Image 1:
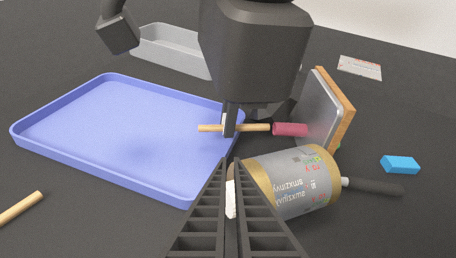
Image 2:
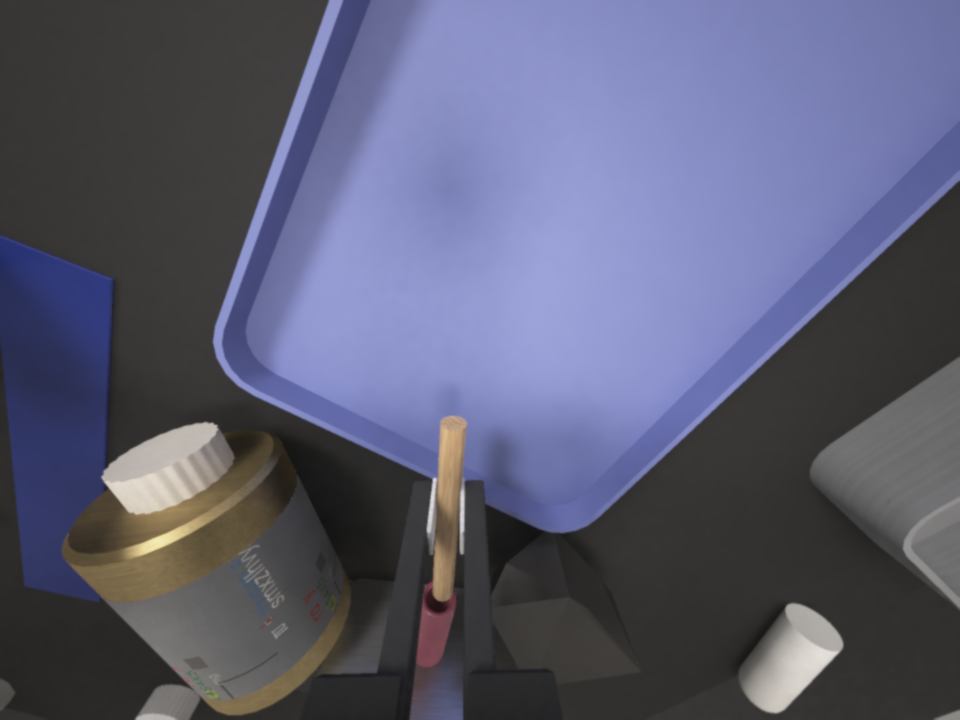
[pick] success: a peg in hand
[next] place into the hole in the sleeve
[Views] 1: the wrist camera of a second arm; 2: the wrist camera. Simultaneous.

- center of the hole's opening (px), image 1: (274, 128)
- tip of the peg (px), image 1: (268, 127)
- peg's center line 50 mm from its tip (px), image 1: (224, 128)
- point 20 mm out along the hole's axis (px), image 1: (256, 127)
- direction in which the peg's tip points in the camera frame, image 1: [0.98, -0.02, 0.18]
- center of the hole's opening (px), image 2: (439, 597)
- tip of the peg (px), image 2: (442, 590)
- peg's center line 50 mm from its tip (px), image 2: (449, 494)
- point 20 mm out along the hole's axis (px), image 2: (446, 564)
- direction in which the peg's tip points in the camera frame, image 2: [-0.08, 0.91, 0.40]
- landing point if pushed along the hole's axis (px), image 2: (440, 600)
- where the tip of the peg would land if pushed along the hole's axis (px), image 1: (274, 127)
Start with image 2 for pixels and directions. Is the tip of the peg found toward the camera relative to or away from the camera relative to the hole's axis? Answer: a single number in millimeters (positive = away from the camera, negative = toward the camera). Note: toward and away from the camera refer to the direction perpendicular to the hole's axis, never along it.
-1
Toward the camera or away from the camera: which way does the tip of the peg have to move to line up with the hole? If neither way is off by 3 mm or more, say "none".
none
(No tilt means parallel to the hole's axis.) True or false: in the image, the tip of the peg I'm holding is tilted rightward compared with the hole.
True
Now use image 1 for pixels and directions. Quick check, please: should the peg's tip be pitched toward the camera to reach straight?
Yes
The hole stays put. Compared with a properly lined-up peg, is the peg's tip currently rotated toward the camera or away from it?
The tip is rotated 5° away from the camera.
